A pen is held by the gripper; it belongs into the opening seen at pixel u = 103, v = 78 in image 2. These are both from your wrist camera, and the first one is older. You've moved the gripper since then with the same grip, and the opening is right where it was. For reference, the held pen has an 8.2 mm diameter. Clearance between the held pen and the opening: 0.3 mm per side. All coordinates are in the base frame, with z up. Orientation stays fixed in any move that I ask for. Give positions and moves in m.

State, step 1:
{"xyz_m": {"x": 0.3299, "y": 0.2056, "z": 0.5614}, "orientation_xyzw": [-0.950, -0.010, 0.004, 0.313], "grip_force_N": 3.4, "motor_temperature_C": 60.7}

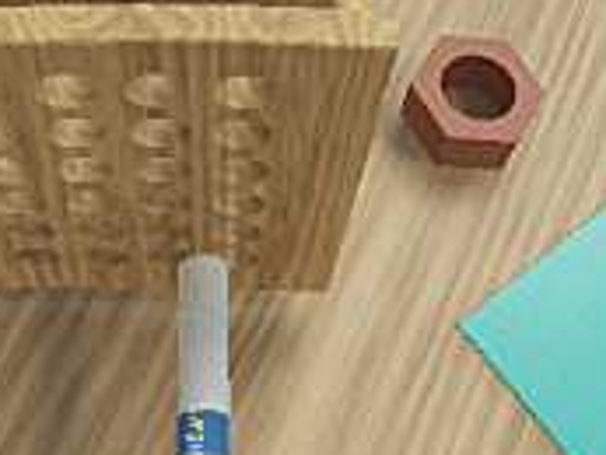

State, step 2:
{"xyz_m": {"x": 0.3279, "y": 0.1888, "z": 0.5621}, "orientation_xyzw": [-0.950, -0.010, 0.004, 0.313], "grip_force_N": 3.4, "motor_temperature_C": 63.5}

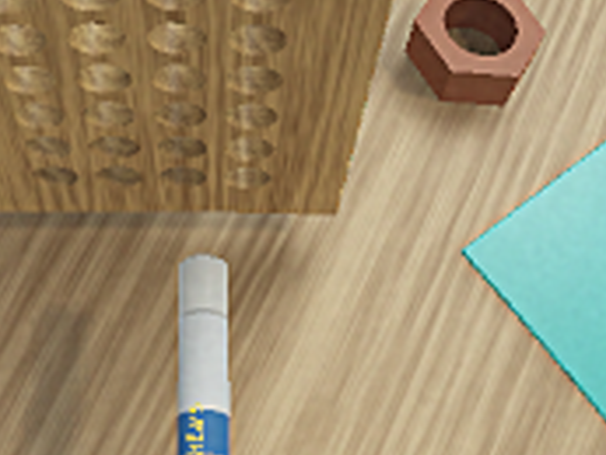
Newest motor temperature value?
63.5 C
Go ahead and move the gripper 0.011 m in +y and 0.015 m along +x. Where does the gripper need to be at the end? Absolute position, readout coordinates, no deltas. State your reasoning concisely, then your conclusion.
Now at {"x": 0.3279, "y": 0.1888, "z": 0.5621}
Move by {"x": 0.0150, "y": 0.0110, "z": 0.0000}
x: 0.3279 + 0.0150 = 0.3429
y: 0.1888 + 0.0110 = 0.1998
z: 0.5621 + 0.0000 = 0.5621
Final answer: {"x": 0.3429, "y": 0.1998, "z": 0.5621}
